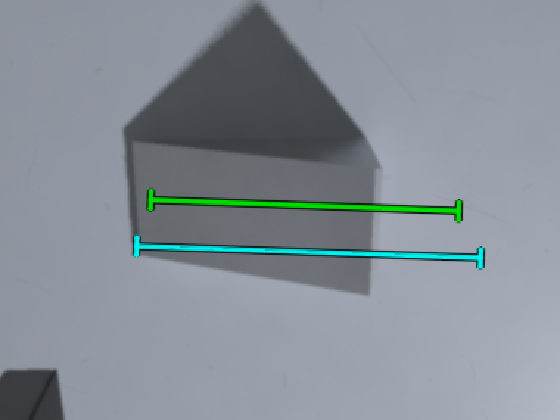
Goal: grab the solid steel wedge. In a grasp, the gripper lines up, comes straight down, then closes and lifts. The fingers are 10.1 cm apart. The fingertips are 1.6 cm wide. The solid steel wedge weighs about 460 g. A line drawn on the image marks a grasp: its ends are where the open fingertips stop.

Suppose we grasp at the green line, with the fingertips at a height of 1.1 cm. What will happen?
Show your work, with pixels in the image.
Open fingertips: (150, 200) and (458, 211)
Way in: clear.
The fingers overlap it by 2.2 cm from their tips.
They meet a corner or a slope.
That's too steep for friction to hold.
Answer: It slips out of the fingers as they lift.
